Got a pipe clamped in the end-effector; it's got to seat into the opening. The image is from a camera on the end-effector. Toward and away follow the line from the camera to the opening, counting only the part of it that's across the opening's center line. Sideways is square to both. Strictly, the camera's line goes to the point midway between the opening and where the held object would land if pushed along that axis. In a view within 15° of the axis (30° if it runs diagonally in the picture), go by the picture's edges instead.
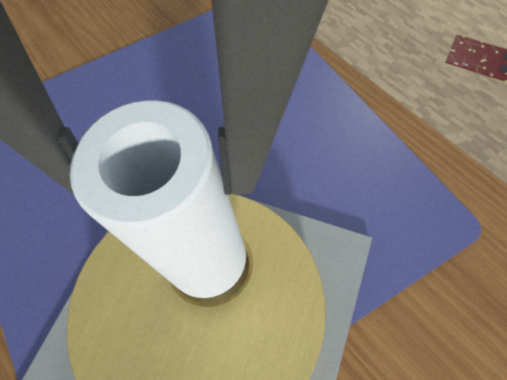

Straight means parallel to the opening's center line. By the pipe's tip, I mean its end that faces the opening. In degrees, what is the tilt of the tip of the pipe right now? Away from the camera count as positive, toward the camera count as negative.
+3°

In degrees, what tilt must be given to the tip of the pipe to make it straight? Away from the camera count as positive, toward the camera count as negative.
-3°

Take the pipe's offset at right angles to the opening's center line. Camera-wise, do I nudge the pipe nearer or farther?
farther

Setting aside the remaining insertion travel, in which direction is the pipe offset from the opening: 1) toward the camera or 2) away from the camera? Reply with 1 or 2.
1

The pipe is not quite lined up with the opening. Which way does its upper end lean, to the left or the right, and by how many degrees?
To the left, 4°

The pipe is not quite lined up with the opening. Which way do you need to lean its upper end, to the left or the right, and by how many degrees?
To the right, 4°

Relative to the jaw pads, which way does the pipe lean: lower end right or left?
right
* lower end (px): [205, 256]
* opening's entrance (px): [209, 263]
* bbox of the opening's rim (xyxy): [170, 227, 249, 302]
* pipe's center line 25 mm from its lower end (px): [195, 241]
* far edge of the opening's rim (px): [197, 230]
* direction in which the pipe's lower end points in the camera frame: [0.07, 0.41, 0.91]
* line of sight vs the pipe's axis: 18°
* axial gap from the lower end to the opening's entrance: 14.3 mm
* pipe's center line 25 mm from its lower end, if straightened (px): [198, 236]
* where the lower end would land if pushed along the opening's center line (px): [209, 266]
